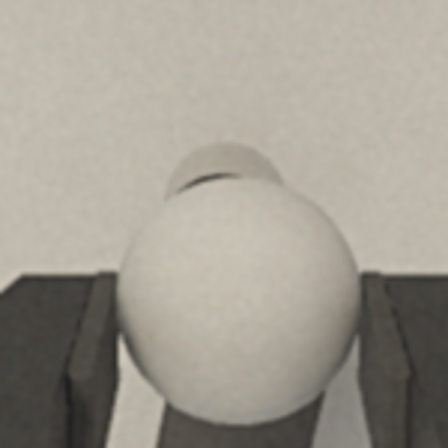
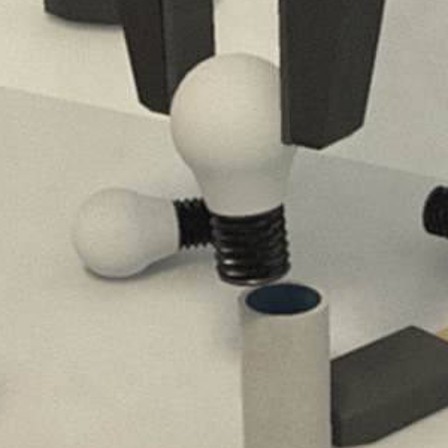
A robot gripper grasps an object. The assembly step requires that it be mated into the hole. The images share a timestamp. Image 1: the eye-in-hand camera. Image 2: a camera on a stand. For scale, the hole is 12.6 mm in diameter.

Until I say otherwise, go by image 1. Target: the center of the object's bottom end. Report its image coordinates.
[221, 230]
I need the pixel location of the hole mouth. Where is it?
[223, 282]
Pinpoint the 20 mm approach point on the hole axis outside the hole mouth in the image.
[220, 346]
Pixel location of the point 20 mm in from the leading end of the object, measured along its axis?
[234, 284]
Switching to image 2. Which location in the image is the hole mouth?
[283, 299]
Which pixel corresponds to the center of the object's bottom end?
[254, 272]
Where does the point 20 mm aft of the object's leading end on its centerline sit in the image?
[240, 152]
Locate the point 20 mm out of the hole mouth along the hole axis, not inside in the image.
[280, 184]
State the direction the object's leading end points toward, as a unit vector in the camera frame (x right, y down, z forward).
[0.10, 0.89, 0.44]
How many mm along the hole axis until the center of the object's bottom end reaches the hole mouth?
7.6 mm
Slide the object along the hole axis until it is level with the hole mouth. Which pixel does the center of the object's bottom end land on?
[255, 316]
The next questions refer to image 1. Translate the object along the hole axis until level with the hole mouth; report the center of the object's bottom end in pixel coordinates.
[221, 211]
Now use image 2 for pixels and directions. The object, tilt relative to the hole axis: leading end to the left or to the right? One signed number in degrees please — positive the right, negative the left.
4
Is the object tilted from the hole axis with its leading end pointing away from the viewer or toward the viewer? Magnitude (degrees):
1° toward
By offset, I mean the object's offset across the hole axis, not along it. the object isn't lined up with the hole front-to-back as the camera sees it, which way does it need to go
back, away from the camera
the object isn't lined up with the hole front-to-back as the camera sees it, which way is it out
forward, toward the camera
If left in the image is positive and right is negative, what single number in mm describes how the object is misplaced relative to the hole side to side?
+4.6 mm
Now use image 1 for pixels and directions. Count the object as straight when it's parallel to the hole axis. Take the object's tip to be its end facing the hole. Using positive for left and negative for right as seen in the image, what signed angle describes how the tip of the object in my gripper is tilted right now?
4°
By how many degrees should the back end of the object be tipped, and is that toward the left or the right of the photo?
4°, toward the left.
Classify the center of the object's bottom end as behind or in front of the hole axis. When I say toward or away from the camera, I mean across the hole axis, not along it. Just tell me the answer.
in front
